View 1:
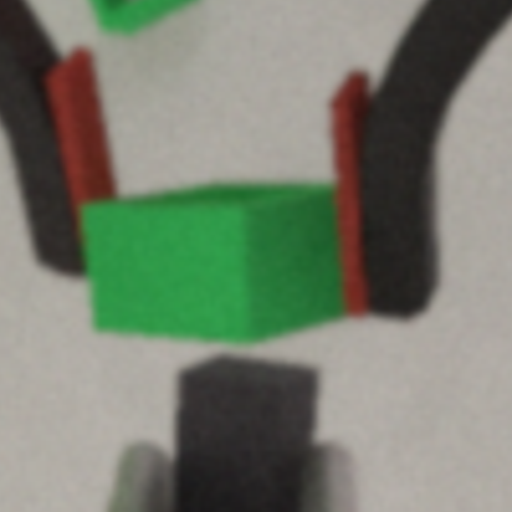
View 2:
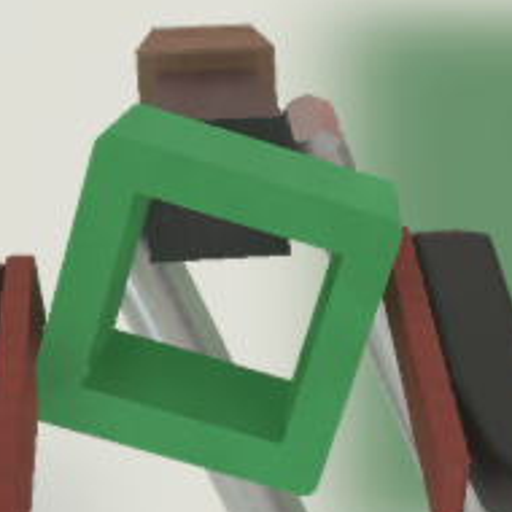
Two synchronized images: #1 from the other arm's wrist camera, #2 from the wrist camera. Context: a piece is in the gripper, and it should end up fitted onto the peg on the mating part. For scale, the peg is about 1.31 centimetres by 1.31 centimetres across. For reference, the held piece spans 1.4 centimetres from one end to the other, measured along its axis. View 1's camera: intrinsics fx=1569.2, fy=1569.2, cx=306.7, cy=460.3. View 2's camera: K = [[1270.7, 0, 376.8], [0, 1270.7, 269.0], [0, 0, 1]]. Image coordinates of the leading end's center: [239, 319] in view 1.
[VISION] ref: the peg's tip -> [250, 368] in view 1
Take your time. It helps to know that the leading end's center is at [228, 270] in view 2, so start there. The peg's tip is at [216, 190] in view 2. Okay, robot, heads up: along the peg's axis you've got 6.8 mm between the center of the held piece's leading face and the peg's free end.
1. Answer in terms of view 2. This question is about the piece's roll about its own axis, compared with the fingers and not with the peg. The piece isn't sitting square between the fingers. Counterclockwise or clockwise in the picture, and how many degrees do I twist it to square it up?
Counterclockwise, 20°
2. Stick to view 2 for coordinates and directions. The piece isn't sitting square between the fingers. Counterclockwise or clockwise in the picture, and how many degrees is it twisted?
Clockwise, 20°
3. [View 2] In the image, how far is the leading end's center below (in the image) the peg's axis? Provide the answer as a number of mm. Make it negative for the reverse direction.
6
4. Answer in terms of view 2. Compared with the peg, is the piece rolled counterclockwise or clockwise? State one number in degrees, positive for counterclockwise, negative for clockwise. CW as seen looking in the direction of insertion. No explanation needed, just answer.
-19
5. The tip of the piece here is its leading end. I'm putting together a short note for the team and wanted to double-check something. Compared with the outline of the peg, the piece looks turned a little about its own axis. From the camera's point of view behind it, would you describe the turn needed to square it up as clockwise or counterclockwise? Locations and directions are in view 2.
Counterclockwise
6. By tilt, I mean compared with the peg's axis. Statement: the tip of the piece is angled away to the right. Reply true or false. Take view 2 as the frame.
true
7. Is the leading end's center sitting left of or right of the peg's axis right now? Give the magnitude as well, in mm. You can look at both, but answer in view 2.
Right, 1 mm
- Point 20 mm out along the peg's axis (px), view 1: [261, 198]
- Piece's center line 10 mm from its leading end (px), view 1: [232, 231]
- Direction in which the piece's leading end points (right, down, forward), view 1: [0.06, 0.96, 0.26]
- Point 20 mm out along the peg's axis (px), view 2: [221, 233]
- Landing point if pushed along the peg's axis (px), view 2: [226, 254]
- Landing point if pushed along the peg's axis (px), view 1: [235, 378]
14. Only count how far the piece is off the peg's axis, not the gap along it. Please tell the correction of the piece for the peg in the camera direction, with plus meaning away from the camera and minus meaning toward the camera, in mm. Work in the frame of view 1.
+6 mm
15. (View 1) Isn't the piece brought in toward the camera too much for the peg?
Yes
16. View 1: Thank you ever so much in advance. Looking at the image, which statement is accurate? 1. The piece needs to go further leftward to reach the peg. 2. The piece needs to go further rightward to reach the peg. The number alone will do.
2
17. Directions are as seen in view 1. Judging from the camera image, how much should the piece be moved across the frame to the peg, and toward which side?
2 mm toward the right
